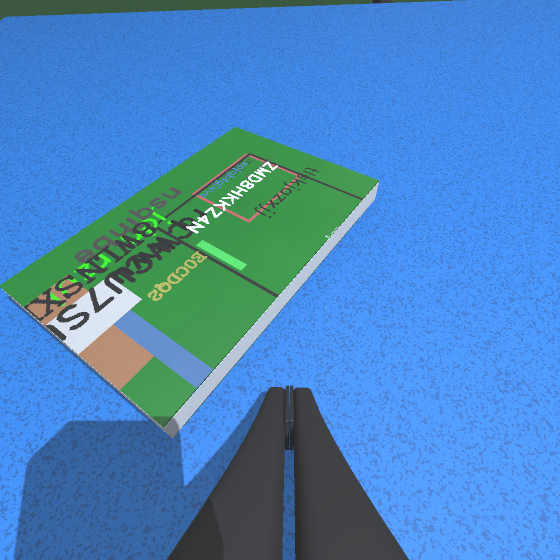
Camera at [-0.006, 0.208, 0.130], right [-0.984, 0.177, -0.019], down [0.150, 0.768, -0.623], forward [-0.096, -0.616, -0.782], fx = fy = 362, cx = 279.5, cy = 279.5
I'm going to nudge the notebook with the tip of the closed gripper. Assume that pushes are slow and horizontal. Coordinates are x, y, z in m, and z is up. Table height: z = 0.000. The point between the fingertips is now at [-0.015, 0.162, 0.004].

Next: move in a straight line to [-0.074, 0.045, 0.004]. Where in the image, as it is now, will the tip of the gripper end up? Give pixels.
[351, 180]

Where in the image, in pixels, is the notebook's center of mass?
[213, 236]

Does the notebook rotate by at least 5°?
Yes
